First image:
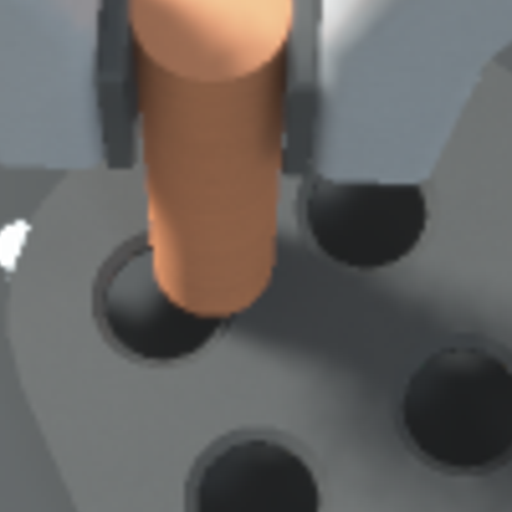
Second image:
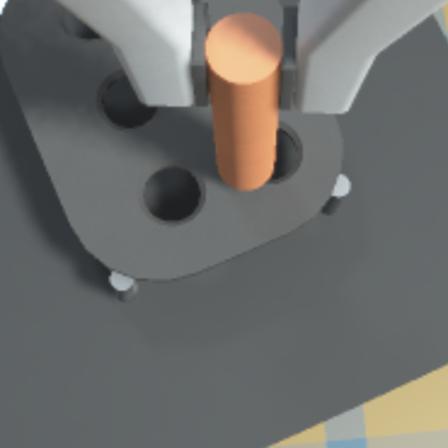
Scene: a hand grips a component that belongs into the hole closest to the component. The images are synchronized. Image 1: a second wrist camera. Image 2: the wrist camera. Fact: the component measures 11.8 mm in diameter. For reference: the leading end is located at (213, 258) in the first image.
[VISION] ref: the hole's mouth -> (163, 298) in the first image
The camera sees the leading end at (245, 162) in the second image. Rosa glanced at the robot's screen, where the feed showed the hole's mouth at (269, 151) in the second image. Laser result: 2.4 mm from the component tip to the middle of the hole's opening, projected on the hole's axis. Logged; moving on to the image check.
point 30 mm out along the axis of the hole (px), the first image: (137, 203)
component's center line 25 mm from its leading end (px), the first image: (212, 177)
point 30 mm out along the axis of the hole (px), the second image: (280, 105)
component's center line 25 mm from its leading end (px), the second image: (245, 125)
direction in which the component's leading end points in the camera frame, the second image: [0.06, 0.18, 0.98]
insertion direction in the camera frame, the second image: [0.01, 0.18, 0.98]
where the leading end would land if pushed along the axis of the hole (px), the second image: (245, 165)
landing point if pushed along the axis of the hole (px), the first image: (214, 265)
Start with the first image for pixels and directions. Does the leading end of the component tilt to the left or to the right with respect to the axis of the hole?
left
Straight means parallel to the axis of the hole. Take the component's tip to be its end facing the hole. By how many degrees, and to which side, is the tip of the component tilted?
2.9° to the left
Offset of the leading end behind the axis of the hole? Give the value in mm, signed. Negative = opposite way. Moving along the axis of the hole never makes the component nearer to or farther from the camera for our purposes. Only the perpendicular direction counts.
+2.1
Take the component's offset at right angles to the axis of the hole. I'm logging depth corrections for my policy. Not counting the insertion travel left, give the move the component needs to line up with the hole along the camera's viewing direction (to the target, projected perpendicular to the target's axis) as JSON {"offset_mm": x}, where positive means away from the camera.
{"offset_mm": -2.1}
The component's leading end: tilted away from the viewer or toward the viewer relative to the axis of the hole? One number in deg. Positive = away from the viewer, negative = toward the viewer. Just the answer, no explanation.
+0.9
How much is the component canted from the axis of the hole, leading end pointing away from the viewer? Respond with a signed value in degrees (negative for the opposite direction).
+0.9
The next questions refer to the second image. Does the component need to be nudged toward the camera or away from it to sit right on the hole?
Away from it
